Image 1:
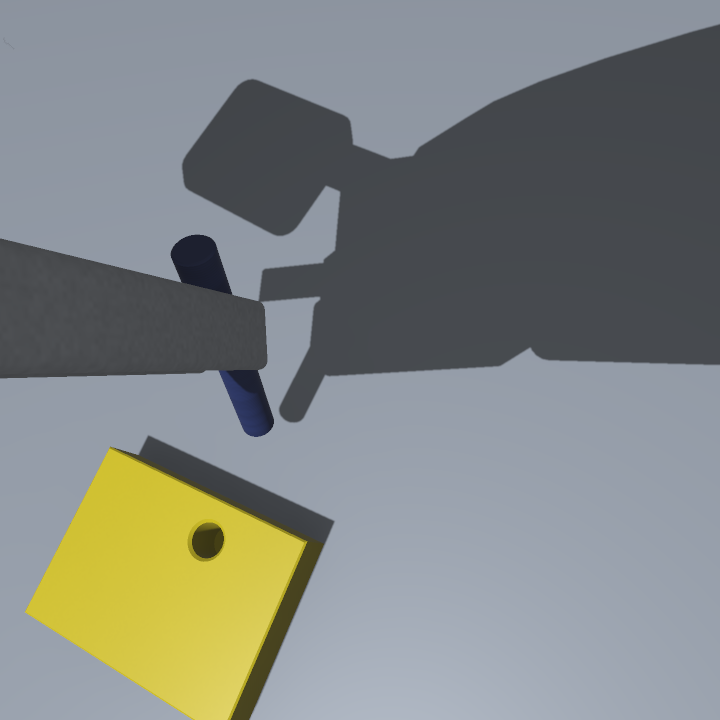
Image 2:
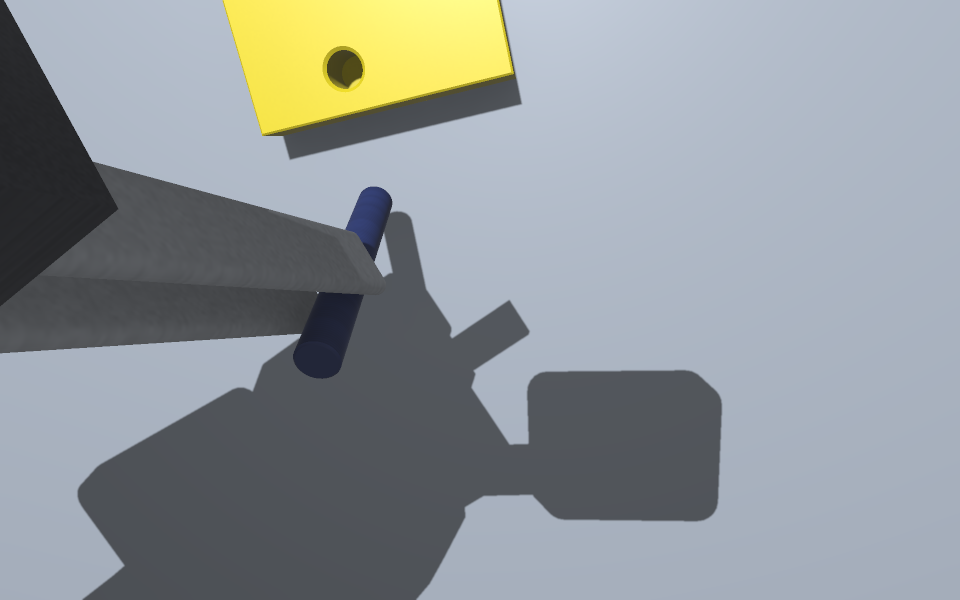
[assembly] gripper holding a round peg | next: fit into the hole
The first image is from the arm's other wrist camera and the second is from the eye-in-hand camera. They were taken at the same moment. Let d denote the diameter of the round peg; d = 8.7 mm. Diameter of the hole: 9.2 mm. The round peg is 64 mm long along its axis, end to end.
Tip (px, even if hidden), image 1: (258, 423)
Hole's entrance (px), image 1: (206, 540)
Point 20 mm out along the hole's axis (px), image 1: (166, 536)
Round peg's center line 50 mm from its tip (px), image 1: (212, 300)
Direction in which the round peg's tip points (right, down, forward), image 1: [0.06, 0.60, 0.80]
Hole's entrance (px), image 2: (343, 69)
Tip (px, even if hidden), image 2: (375, 201)
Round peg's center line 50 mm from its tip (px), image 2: (334, 314)
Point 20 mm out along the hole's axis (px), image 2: (317, 61)
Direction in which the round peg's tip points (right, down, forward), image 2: [0.04, -0.58, 0.82]
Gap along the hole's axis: 1.5 mm
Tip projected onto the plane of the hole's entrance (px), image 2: (377, 200)
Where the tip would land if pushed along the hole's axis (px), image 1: (260, 424)

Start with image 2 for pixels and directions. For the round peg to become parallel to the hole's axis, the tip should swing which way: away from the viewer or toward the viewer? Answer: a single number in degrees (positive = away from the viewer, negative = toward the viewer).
-2.5

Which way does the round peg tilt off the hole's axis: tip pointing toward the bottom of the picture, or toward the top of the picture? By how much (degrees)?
Up, 20.3°

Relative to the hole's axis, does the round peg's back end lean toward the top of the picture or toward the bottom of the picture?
Down

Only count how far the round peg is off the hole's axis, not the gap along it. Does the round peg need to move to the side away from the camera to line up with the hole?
Yes

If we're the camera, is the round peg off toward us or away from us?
toward us

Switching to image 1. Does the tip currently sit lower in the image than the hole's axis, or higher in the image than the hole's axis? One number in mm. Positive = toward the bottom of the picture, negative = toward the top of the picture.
-32.9

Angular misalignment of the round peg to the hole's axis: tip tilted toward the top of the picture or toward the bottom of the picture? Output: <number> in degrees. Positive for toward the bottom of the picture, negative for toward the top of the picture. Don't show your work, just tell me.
+20.0

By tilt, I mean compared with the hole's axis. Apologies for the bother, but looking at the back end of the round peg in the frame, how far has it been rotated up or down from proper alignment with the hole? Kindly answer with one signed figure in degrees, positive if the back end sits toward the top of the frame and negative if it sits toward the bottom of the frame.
+20.0°

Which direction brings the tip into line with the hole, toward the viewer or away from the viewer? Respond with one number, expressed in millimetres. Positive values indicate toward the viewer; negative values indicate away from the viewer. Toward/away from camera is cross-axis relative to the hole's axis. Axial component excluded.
-4.0
